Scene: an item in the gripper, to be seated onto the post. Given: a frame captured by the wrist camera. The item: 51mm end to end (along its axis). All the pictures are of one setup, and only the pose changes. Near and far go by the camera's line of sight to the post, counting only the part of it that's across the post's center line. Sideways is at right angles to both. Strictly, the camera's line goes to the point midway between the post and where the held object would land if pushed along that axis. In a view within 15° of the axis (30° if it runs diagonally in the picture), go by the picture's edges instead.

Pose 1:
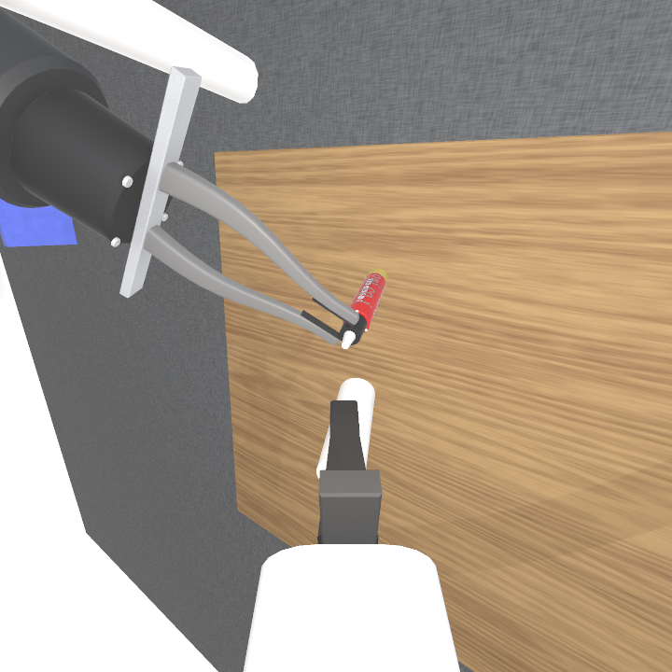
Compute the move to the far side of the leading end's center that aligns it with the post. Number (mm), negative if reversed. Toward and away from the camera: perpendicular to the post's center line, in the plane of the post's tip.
-5.7

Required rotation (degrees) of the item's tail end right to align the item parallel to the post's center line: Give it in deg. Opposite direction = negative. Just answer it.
-4

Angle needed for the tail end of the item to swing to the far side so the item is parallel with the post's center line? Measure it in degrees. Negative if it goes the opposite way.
6

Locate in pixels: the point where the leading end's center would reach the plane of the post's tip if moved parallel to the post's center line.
(367, 363)

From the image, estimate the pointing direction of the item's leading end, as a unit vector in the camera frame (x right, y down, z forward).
[0.18, -0.46, 0.87]

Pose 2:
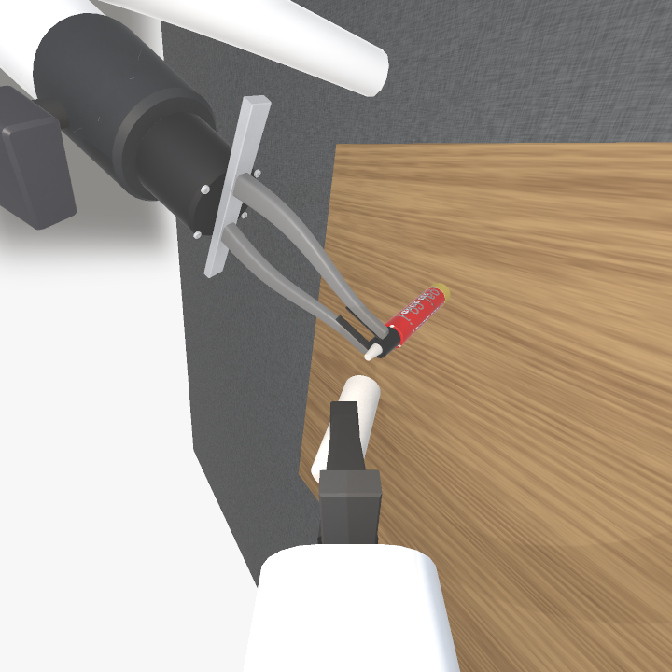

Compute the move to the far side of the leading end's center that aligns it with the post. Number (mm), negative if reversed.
10.0

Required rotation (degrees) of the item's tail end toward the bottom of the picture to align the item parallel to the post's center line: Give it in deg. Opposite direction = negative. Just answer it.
-17

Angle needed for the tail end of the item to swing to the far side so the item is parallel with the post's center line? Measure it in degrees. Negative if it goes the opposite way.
13

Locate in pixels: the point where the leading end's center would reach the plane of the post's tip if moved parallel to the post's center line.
(389, 363)

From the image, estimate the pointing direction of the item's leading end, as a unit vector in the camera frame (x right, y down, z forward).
[0.28, -0.51, 0.81]

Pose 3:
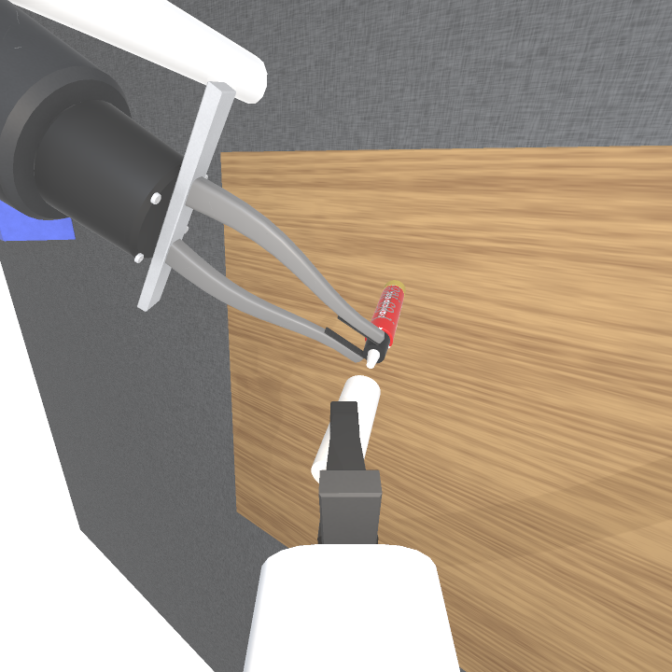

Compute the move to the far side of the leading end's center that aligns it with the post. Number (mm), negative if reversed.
0.0

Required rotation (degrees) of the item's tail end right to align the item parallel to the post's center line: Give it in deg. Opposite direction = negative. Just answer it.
0

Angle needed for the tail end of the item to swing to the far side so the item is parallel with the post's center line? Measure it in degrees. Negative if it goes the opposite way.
0

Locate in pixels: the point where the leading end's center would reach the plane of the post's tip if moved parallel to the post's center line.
(370, 365)

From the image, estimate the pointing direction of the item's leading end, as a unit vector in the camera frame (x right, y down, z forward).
[0.28, -0.51, 0.81]

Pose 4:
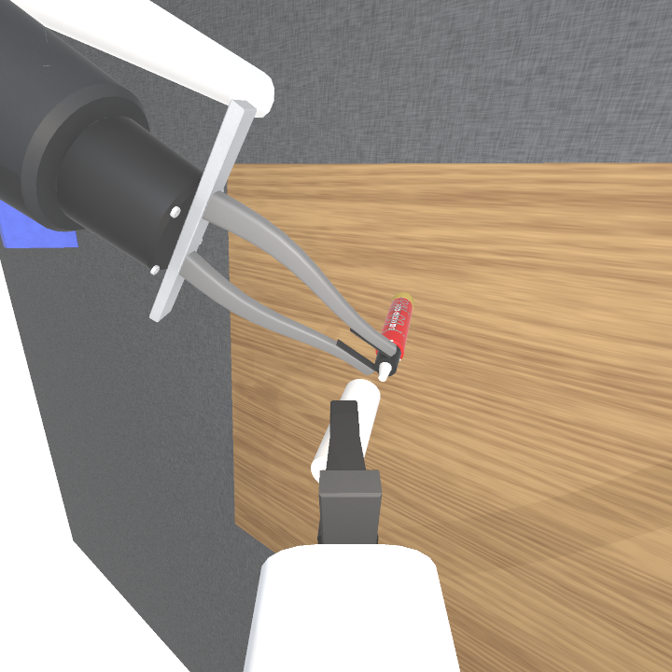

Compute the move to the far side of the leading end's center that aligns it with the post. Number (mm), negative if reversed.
1.3

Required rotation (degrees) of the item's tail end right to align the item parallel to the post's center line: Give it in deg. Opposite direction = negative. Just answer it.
1

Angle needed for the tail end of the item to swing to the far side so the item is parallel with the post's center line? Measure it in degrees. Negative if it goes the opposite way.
3

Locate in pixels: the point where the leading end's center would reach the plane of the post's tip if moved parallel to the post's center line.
(369, 372)

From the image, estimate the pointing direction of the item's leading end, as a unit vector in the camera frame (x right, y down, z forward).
[0.28, -0.44, 0.85]

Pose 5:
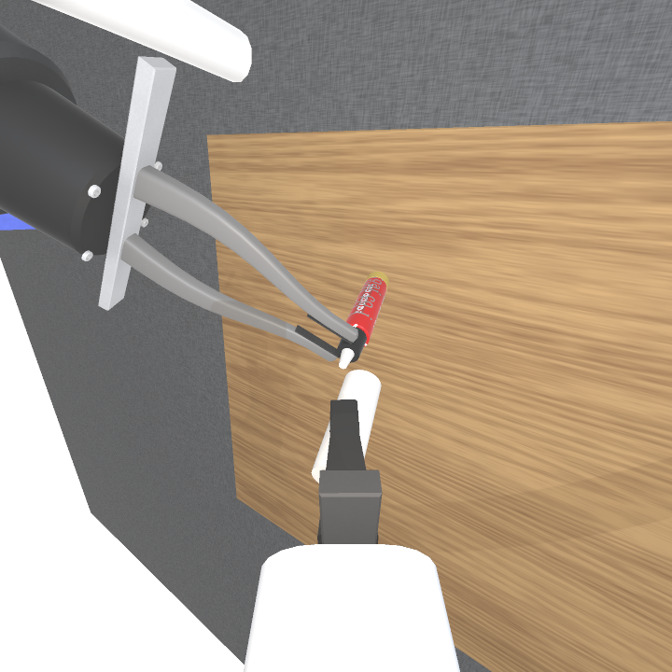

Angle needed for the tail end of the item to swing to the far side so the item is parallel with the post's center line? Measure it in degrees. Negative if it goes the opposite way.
-5

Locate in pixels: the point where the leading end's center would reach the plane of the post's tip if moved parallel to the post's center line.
(366, 370)

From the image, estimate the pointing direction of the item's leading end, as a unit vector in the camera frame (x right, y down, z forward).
[0.28, -0.62, 0.74]

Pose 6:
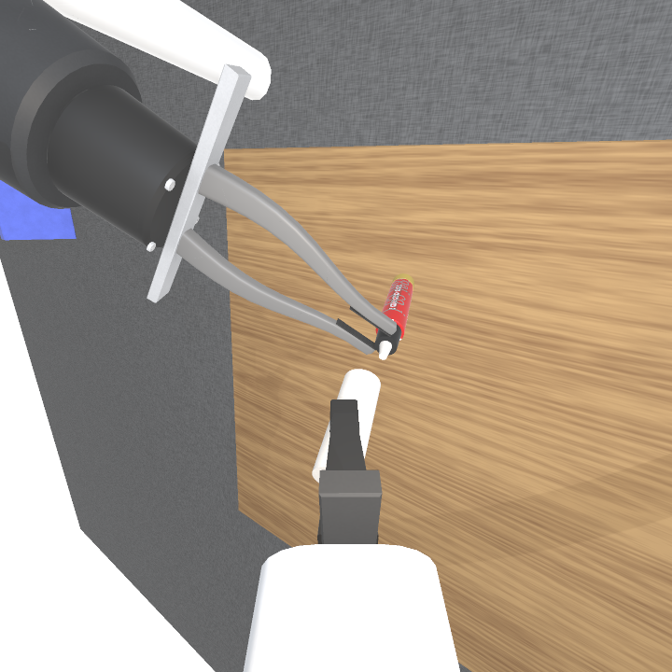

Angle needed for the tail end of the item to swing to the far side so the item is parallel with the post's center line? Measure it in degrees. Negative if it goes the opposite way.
-8

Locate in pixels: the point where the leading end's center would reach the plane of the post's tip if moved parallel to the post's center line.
(371, 354)

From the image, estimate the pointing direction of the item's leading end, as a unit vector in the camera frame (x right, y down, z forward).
[0.27, -0.63, 0.73]

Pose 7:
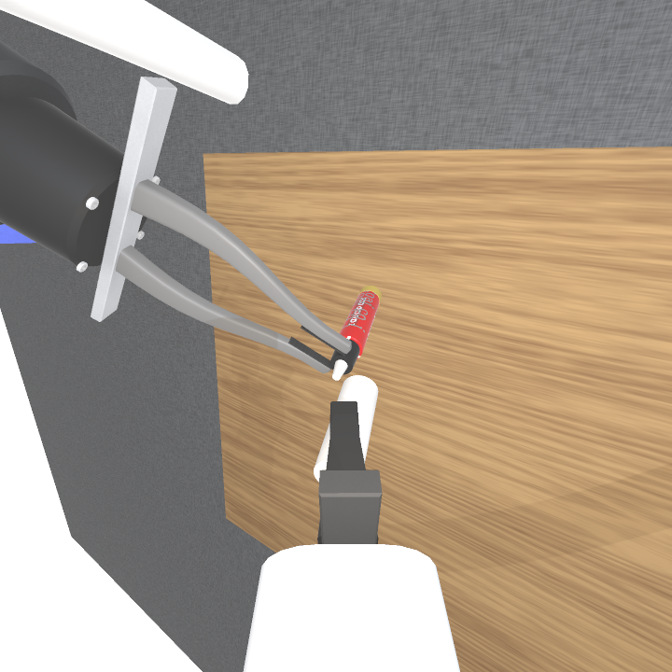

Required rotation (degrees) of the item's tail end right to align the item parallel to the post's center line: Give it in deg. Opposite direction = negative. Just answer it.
-1

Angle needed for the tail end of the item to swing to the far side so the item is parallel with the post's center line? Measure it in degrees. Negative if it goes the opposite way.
1

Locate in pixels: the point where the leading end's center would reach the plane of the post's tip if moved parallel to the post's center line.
(362, 382)

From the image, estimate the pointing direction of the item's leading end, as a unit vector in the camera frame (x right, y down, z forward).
[0.24, -0.51, 0.83]

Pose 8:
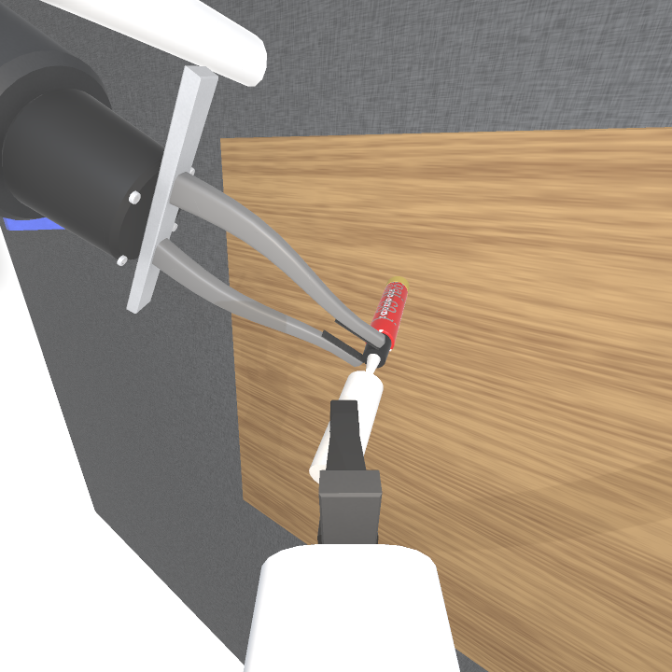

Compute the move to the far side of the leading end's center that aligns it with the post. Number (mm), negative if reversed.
1.6

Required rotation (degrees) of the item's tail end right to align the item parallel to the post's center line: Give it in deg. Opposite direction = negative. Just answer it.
1

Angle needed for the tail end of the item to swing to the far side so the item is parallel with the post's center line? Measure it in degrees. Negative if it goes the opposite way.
-5

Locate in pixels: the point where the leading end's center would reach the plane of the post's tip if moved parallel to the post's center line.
(370, 369)

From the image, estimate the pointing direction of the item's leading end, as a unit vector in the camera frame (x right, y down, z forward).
[0.32, -0.60, 0.73]
